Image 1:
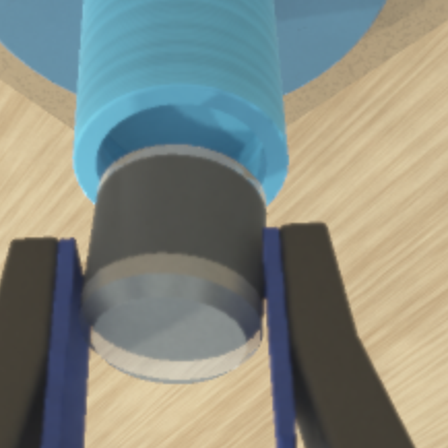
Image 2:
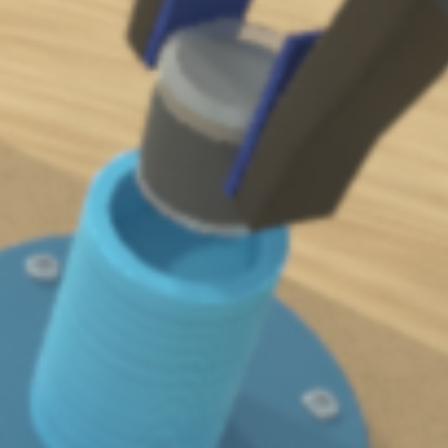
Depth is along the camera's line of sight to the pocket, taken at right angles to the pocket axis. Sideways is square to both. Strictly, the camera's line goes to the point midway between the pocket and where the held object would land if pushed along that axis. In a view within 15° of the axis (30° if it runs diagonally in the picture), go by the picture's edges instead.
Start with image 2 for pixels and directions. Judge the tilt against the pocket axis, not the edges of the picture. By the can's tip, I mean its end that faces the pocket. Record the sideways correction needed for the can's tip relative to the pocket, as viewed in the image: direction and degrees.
Left, 3.2°
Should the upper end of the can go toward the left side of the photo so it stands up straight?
No
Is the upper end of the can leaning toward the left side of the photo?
Yes
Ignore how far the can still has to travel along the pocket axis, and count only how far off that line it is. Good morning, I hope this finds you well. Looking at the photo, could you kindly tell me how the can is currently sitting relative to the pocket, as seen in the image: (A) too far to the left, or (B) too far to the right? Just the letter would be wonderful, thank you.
B
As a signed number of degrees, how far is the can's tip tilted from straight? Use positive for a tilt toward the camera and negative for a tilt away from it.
+3.2°
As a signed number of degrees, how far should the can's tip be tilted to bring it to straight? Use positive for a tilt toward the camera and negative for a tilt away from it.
-3.2°
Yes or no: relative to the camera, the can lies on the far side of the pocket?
Yes
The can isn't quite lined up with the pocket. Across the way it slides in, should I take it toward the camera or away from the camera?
toward
